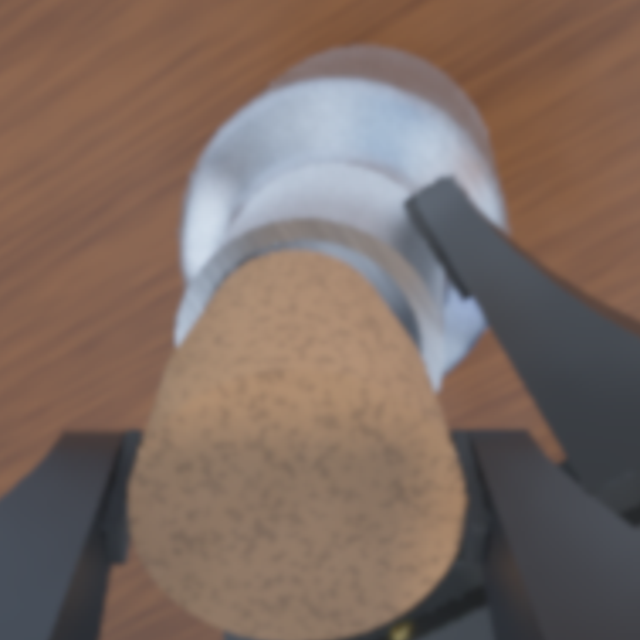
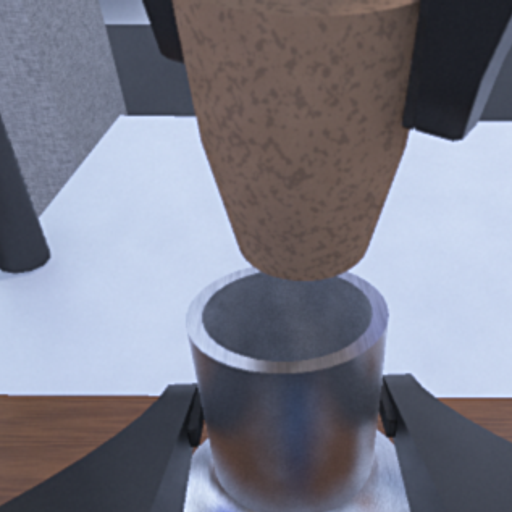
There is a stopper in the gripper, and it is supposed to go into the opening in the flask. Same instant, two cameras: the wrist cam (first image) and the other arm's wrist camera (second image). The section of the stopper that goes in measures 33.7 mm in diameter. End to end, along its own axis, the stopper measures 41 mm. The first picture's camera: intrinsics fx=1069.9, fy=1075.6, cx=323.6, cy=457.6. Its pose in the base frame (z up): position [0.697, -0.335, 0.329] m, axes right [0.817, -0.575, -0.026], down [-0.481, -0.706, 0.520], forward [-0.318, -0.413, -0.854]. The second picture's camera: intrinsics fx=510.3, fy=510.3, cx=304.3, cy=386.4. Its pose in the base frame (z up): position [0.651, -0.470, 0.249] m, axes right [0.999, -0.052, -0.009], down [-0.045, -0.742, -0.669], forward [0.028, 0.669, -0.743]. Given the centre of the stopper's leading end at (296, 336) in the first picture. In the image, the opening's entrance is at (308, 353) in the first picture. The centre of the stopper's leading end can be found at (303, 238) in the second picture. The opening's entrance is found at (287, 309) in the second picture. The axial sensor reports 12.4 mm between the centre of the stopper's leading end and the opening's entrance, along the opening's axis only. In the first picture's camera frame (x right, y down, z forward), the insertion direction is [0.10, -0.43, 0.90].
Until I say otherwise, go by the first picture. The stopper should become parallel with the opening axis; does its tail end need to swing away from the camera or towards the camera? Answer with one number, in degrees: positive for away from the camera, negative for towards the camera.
-6
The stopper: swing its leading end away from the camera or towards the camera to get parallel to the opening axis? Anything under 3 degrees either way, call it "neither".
Away
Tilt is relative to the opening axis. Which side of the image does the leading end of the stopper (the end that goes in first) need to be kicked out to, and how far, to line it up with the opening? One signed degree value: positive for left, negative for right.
-9°
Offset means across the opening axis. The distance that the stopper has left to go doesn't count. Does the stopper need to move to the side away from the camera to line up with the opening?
Yes
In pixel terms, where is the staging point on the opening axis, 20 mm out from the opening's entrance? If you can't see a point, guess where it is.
(292, 404)
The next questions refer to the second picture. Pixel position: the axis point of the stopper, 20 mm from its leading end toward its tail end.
(304, 134)
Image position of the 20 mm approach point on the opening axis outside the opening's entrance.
(282, 212)
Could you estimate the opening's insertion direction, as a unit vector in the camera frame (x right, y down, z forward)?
[0.02, 0.76, 0.65]
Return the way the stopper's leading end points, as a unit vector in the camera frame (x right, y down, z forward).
[-0.01, 0.62, 0.78]
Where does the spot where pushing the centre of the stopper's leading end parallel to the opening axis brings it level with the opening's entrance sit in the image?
(304, 294)
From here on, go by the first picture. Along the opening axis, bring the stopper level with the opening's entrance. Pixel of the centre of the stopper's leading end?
(307, 309)
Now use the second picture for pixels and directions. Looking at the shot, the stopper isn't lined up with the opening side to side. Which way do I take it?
Left
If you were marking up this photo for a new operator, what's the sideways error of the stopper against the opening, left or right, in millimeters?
Right, 3.6 mm
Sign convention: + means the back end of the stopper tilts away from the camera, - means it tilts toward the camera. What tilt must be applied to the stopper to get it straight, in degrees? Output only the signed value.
+11
